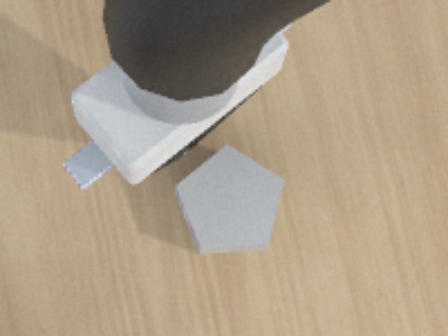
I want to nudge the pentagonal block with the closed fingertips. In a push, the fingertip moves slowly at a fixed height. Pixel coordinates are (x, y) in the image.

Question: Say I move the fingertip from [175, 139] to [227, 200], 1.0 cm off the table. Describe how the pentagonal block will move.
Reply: It slides along with almost no turn.
